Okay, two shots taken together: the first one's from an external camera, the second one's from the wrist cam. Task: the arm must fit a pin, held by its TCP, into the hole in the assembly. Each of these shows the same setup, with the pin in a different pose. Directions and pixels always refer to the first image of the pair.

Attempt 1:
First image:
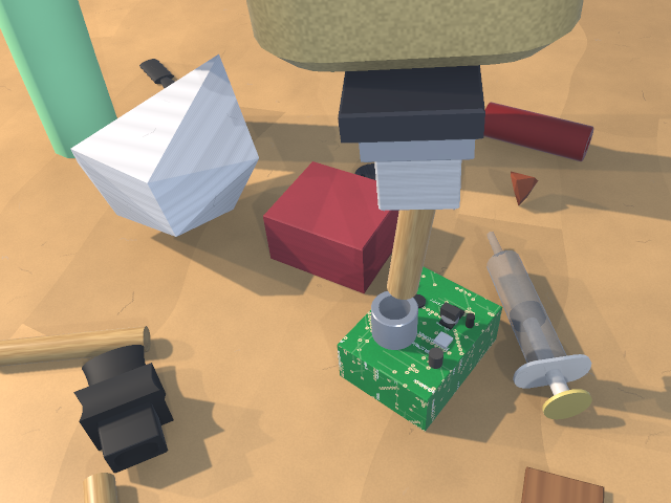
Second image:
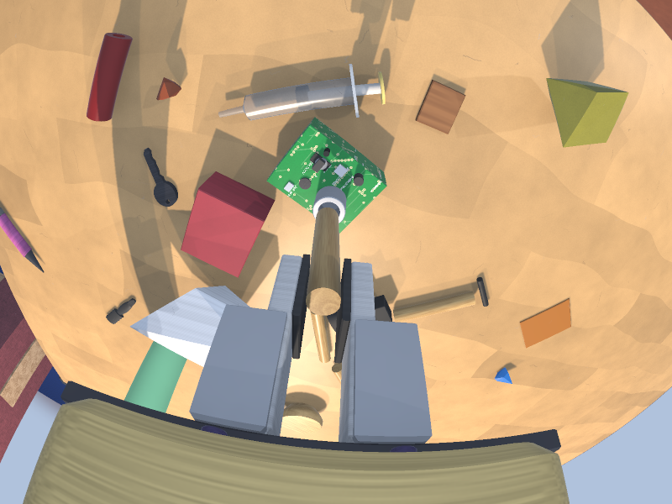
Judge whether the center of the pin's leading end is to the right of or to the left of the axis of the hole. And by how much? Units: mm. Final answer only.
3 mm right
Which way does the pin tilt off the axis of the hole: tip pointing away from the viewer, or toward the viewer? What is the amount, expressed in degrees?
3 deg away
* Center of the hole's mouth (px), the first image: (394, 307)
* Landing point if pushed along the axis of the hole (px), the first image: (401, 307)
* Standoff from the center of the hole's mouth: 12 mm

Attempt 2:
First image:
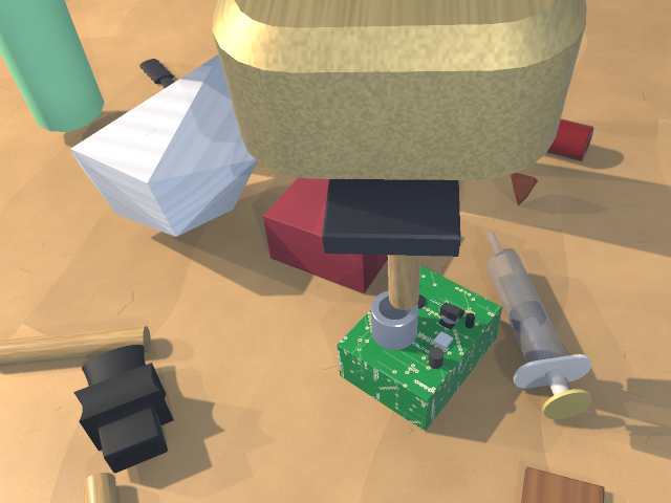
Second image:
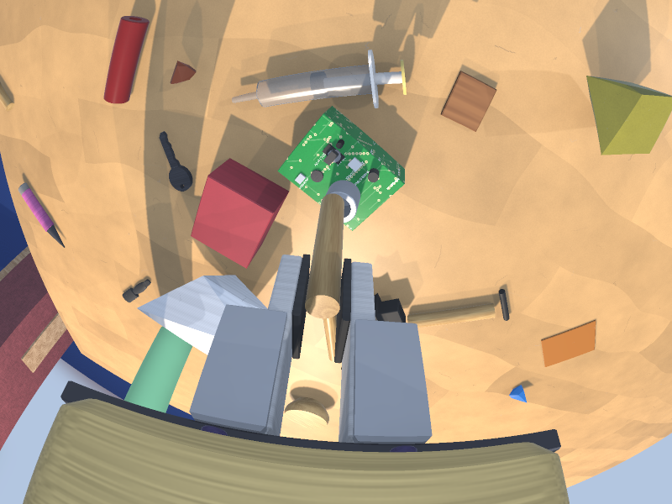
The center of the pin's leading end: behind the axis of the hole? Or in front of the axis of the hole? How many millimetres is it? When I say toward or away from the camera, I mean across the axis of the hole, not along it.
3 mm behind
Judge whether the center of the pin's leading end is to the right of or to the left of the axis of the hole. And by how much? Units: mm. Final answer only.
3 mm right
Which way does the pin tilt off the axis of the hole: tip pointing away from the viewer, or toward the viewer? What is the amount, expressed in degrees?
9 deg away
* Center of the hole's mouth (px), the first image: (394, 307)
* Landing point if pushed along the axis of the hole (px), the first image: (403, 301)
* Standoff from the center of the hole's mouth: 3 mm

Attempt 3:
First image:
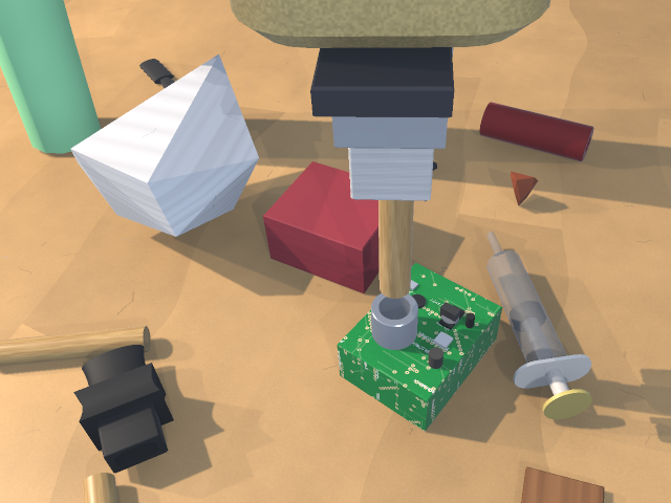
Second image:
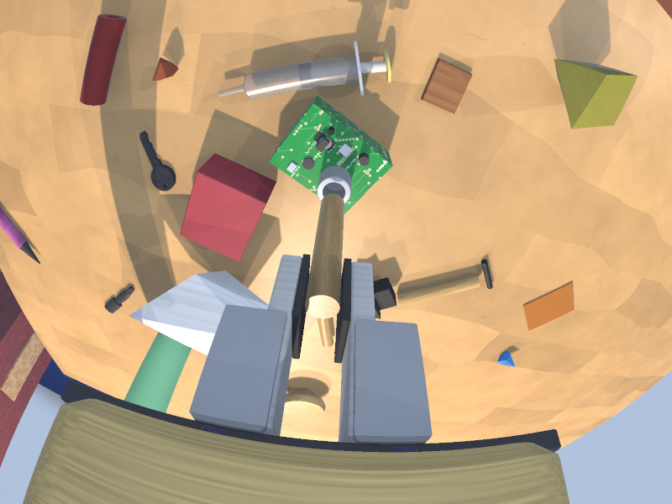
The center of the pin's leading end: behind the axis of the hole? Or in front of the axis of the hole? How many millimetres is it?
0 mm
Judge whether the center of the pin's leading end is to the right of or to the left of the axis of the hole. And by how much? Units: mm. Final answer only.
0 mm
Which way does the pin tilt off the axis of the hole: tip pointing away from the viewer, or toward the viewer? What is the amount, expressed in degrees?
0 deg
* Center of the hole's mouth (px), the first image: (394, 307)
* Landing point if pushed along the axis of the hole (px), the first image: (394, 307)
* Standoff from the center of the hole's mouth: 12 mm

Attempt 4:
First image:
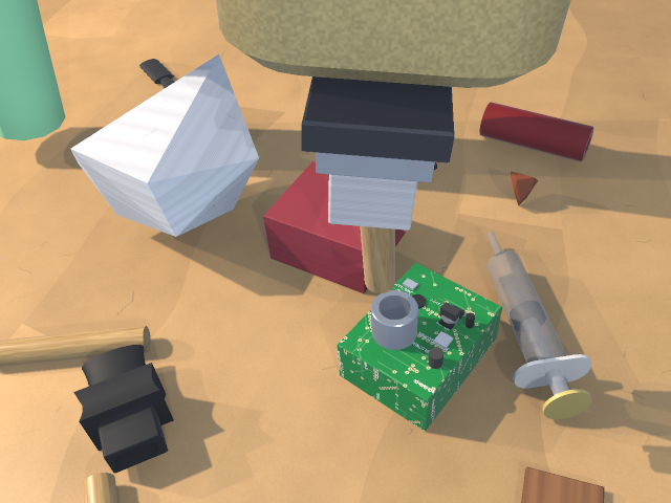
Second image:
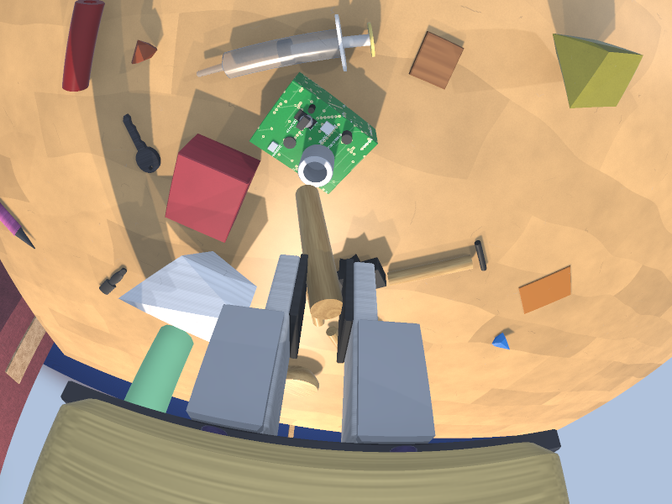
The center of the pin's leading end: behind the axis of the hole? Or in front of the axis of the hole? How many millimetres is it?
2 mm behind
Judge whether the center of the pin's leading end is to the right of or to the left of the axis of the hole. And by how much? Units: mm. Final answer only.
5 mm left
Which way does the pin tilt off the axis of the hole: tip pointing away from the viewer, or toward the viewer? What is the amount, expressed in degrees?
12 deg away
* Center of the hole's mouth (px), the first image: (394, 307)
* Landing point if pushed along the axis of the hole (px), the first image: (380, 302)
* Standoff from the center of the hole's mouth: 13 mm

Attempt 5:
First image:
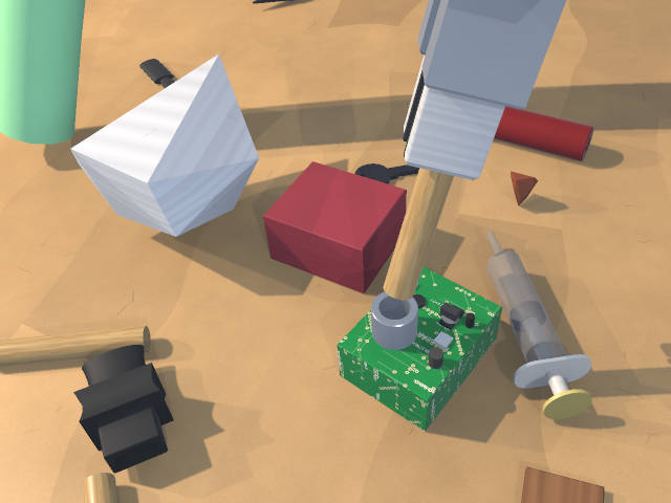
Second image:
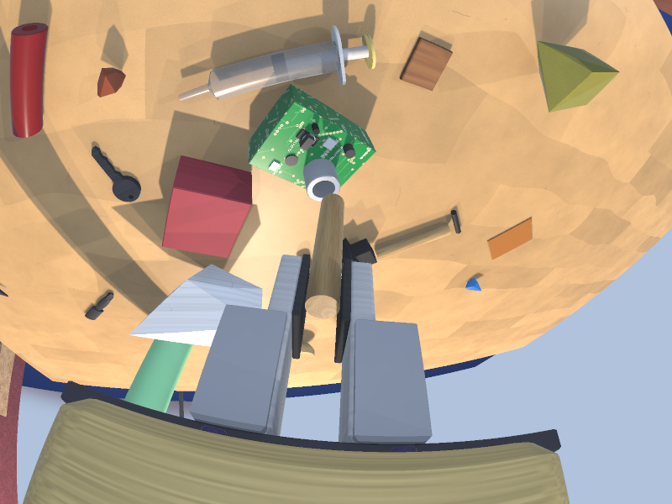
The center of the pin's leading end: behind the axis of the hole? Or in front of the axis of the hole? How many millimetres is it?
2 mm in front
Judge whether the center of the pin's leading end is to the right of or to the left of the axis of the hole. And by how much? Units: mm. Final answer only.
1 mm right
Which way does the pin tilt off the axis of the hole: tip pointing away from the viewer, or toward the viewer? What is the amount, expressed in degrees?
15 deg toward
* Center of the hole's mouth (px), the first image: (394, 307)
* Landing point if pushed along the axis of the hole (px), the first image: (397, 312)
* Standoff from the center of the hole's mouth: 12 mm
